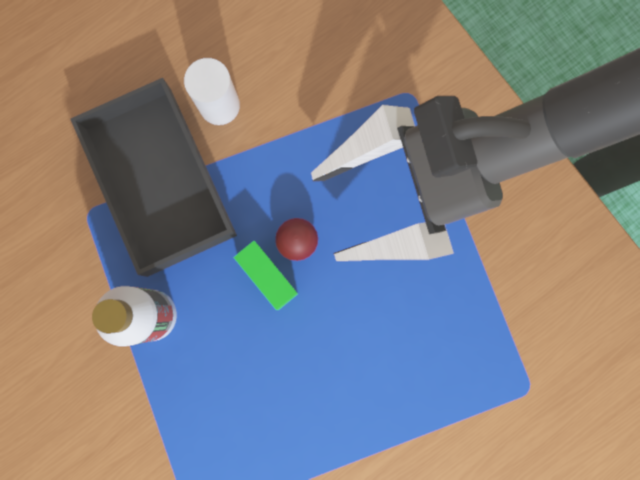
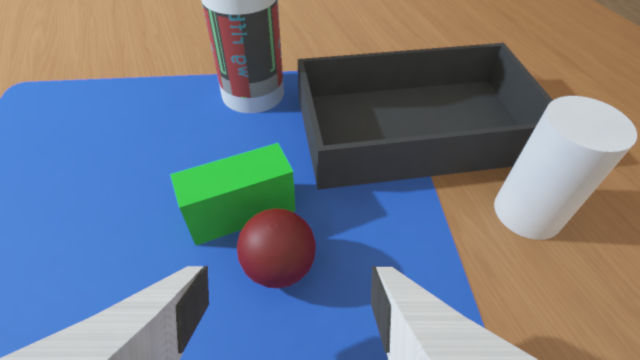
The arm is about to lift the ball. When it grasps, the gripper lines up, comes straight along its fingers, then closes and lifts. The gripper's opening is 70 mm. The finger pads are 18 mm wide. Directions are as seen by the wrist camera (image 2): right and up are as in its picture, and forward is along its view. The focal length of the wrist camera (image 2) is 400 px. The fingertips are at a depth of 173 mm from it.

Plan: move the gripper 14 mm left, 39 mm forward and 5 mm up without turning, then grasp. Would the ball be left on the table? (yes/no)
no

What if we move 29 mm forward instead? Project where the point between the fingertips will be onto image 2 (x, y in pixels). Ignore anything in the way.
(294, 270)

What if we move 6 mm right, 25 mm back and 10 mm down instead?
(302, 329)

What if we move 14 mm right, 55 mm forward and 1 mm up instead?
(321, 258)

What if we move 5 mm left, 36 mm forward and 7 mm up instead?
(285, 253)

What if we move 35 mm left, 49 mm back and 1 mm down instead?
(165, 329)

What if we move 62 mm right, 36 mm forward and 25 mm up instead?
(414, 219)
